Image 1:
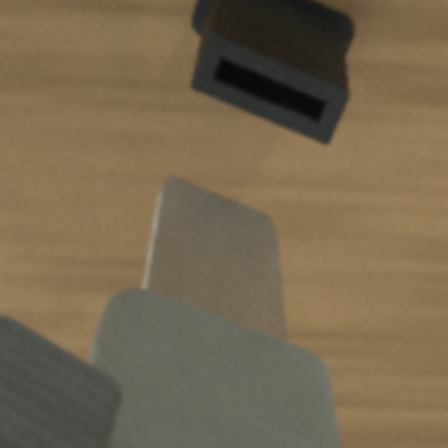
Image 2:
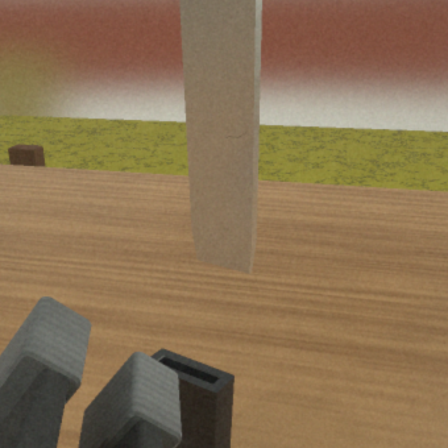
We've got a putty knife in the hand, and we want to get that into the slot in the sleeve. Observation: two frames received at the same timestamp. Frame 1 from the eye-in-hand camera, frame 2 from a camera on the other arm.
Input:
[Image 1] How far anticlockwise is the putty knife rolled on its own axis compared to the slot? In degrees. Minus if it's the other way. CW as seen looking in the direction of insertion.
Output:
-0.1
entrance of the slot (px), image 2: (187, 369)
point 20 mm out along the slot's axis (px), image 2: (188, 293)

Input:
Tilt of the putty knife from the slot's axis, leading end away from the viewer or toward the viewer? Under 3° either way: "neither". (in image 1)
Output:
away

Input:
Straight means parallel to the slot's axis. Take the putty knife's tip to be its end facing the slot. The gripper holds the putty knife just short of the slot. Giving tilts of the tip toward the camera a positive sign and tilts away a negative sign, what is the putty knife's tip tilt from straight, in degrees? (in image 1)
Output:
-5.8°
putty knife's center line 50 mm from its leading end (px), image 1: (214, 329)
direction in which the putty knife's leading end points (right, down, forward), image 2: [0.08, 0.80, 0.59]
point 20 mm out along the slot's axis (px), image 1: (268, 136)

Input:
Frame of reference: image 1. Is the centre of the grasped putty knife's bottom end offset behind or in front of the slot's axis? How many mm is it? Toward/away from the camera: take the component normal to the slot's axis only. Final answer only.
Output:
behind, 7.6 mm
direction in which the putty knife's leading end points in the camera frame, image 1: [-0.10, -0.45, 0.89]
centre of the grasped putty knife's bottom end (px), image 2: (223, 265)
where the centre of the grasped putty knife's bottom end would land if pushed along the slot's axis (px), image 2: (219, 356)
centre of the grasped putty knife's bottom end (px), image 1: (218, 198)
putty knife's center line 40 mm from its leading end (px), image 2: (220, 69)

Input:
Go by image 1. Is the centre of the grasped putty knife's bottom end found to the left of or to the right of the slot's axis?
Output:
left
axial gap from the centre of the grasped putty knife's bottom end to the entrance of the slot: 24.1 mm
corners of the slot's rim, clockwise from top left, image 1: (221, 58), (327, 103), (318, 123), (213, 78)
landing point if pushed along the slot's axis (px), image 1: (225, 138)

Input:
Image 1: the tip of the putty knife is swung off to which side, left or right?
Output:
left
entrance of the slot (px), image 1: (270, 91)

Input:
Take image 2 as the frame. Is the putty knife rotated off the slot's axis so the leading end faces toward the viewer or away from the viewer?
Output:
away

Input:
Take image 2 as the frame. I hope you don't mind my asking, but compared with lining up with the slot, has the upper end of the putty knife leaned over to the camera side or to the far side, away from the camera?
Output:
Camera side

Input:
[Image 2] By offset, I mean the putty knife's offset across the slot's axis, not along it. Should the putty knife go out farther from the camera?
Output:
No

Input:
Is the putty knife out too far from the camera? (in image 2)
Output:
Yes
